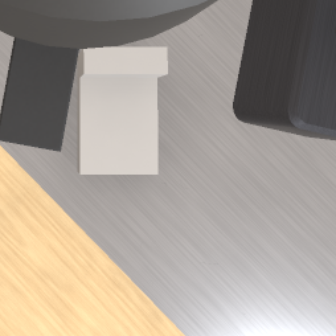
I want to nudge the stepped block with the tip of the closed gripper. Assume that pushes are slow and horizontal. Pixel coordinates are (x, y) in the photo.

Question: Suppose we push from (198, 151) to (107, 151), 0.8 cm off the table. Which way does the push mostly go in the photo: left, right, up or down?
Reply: left

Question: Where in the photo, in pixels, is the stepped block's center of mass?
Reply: (117, 103)

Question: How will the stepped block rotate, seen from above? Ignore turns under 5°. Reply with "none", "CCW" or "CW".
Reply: CW
